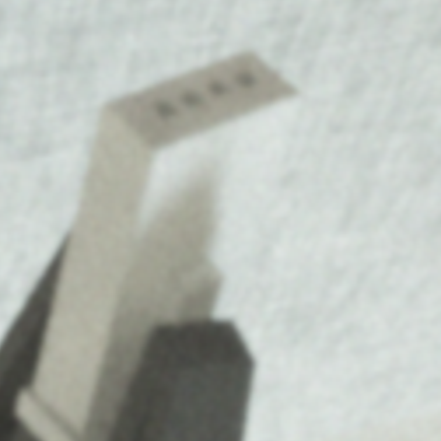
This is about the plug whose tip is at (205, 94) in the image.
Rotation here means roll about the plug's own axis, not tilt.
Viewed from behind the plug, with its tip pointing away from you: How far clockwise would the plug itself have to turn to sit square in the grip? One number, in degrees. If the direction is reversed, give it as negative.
-19.1

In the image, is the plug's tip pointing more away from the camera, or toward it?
Toward
